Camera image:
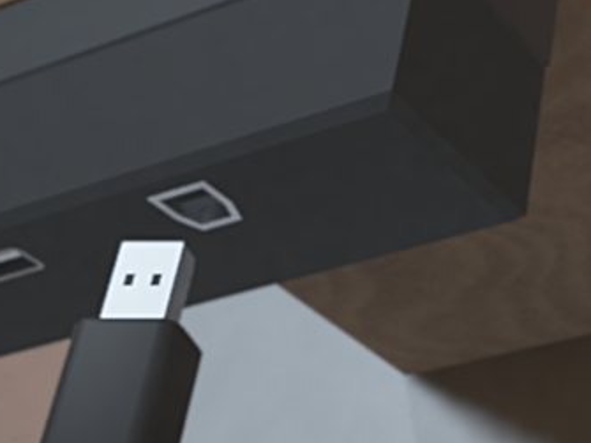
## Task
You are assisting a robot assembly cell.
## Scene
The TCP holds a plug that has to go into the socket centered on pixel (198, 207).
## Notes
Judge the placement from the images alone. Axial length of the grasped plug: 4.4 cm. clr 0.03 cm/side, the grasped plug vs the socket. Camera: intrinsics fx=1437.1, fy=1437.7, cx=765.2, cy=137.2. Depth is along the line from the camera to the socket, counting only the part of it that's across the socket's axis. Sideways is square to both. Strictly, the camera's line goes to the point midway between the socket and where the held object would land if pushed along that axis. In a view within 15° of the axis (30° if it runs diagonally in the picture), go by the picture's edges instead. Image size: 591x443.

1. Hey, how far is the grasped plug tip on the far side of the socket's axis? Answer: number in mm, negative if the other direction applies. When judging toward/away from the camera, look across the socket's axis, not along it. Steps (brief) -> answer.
Tip at (163, 254), socket at (198, 207)
Gap along the axis ≈ 20.1 mm
Pushed straight in, it lands at (200, 134)
Its miss has a component of 70.8 px towards the camera
Scale that way ≈ 3.67 px/mm
Offset = 70.8 / 3.67 = 19.3 mm
Answer: -19.3
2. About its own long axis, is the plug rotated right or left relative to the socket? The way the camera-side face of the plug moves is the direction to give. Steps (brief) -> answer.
Across its tip, its midline runs from (133, 254) to (193, 254)
Matched to the socket, that would run from (141, 260) to (186, 248)
So it's rolled about 24° right
Answer: Right
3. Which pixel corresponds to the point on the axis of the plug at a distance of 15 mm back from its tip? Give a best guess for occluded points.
(135, 357)
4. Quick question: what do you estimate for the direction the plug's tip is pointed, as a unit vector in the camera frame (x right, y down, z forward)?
[0.01, -0.83, 0.56]
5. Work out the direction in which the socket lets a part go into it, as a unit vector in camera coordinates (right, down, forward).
[0.01, -0.80, 0.60]
